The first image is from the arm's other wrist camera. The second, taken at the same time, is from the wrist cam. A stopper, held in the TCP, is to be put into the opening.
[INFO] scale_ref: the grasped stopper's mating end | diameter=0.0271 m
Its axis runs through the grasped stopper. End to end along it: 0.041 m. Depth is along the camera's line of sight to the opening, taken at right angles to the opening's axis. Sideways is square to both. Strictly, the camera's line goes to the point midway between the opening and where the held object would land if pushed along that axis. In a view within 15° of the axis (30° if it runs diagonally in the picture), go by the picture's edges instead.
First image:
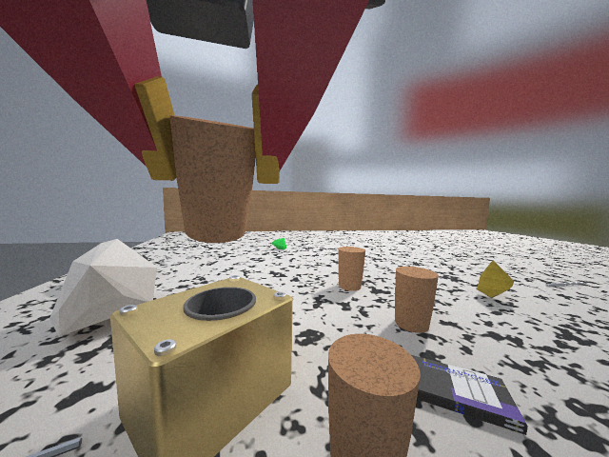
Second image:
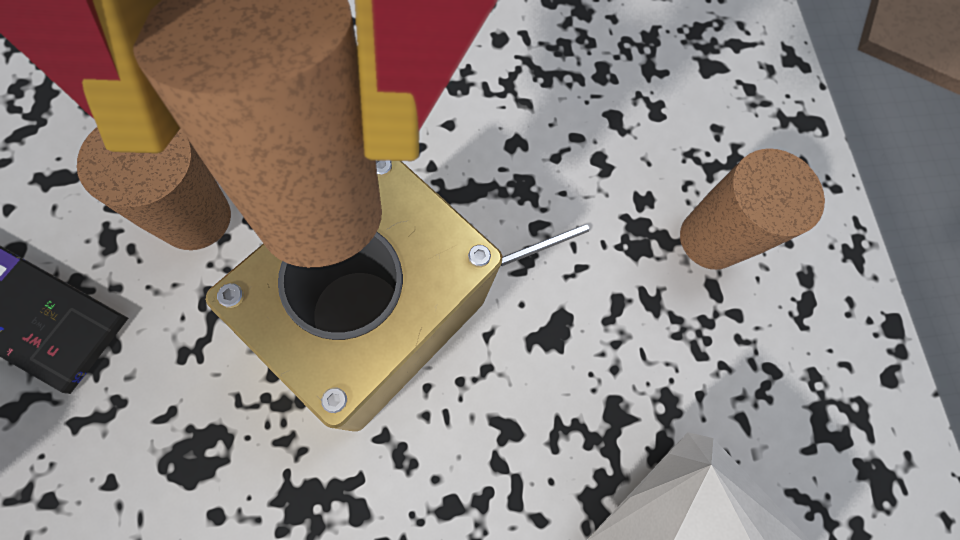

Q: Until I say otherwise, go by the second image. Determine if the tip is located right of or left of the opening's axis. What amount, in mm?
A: right, 1.8 mm
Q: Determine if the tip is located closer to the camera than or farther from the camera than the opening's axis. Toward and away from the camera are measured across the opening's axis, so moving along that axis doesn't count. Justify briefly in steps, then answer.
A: The second image: tip at [321, 217], opening at [340, 278]
The first image: tip at [216, 229], opening at [221, 299]
Let g be the gap along the axis, d the offset away from the second image's camera, and s the offset to the right in the second image
s ≈ 1.8 mm
In the second image it looks 12.4 mm out along the axis: 0.31 g + 0.95 d - 0.02 s = 12.4
In the first image it looks 28.4 mm out along the axis: 0.92 g - 0.39 d - 0.08 s = 28.4
Solving: g = 32.1 mm, d = 2.6 mm
Answer: farther
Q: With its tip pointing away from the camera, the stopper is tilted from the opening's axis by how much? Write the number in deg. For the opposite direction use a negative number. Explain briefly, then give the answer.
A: If it were straight, the stopper would be seen about 24° from end-on
It's seen about 42° from end-on
Its rear end leans 42 - 24 = 18° farther from the camera, so its tip points closer to the camera
Answer: -18
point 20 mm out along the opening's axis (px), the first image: [220, 256]
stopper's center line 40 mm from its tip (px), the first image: [217, 127]
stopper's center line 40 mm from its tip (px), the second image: [248, 33]
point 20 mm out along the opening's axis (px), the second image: [328, 252]
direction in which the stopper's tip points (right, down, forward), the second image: [0.01, 0.55, 0.83]
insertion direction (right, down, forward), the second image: [-0.10, 0.29, 0.95]
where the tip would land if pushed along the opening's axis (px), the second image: [343, 266]
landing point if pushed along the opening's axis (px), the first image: [218, 302]
